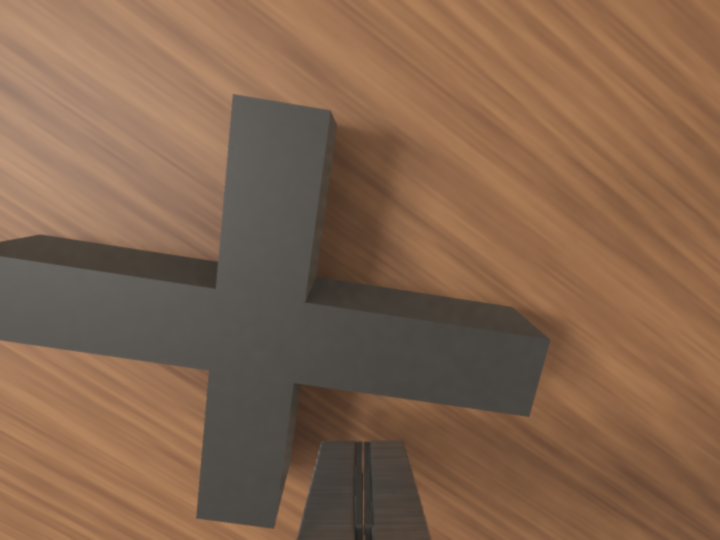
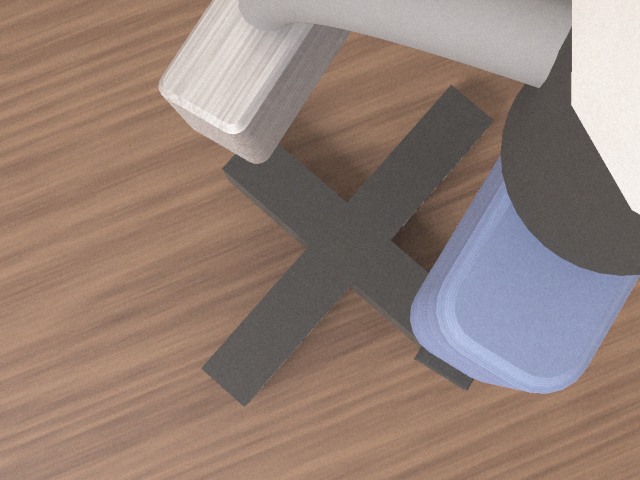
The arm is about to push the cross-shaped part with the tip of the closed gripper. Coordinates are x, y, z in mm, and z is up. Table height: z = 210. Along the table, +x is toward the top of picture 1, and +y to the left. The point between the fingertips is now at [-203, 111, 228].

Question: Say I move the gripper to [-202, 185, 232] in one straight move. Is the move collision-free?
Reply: No.
